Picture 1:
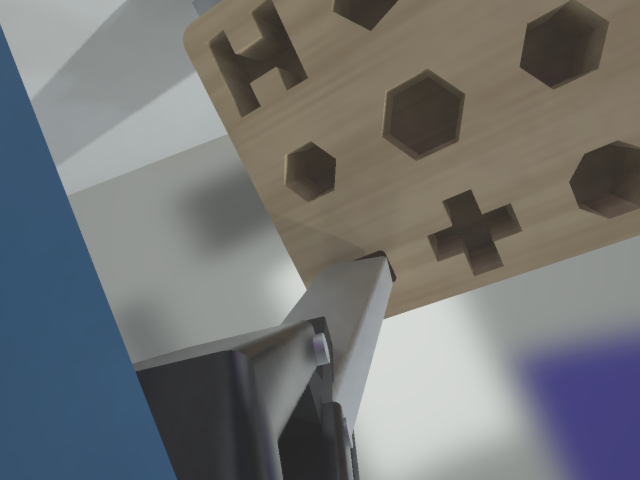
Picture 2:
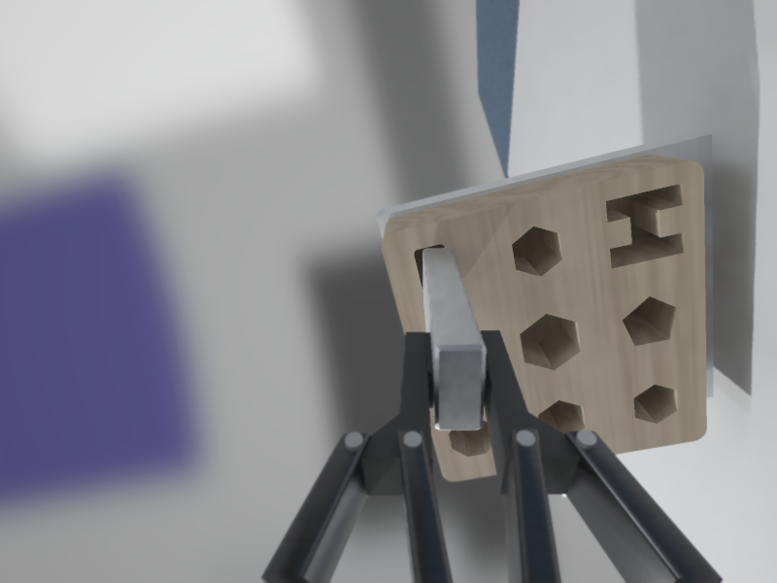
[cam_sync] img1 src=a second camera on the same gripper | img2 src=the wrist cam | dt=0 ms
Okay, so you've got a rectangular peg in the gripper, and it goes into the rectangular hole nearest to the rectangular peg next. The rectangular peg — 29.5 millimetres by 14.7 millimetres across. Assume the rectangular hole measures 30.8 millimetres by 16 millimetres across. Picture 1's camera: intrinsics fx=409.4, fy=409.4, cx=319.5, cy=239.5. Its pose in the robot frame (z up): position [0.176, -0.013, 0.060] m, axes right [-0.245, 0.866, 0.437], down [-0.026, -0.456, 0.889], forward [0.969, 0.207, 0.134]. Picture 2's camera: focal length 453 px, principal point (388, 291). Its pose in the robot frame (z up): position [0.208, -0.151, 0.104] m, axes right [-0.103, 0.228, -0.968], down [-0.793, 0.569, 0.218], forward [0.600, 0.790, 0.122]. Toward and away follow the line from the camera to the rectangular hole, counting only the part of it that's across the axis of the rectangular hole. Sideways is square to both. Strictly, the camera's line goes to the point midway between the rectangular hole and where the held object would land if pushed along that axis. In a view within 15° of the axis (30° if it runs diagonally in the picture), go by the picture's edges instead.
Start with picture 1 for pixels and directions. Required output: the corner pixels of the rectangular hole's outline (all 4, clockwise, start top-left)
(322, 272), (383, 248), (398, 280), (337, 302)
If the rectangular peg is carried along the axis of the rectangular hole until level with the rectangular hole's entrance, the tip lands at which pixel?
(358, 274)
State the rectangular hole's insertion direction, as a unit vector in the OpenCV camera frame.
[0.26, -0.27, 0.93]
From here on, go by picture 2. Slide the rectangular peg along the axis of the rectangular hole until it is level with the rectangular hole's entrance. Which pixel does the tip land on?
(437, 274)
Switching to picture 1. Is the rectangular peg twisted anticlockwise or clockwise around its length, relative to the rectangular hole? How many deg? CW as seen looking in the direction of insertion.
Clockwise, 12°
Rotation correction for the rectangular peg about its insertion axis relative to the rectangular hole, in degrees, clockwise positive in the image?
-12
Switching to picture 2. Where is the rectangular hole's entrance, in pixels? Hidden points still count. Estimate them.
(435, 275)
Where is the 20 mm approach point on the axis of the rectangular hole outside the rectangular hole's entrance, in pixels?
(437, 288)
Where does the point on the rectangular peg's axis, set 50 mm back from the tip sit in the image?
(445, 315)
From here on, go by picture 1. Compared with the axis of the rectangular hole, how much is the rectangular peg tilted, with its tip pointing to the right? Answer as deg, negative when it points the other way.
0
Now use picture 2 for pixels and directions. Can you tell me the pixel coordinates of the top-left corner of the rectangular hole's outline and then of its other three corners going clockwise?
(412, 250), (444, 243), (456, 298), (426, 305)
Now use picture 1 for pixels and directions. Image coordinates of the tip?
(358, 275)
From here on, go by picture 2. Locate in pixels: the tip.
(437, 275)
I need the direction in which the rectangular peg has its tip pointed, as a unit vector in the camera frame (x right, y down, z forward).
[0.04, -0.36, 0.93]
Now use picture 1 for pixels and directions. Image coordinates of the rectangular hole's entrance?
(359, 276)
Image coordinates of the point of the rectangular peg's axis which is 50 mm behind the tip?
(332, 326)
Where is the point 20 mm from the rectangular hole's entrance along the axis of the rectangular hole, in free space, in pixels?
(351, 293)
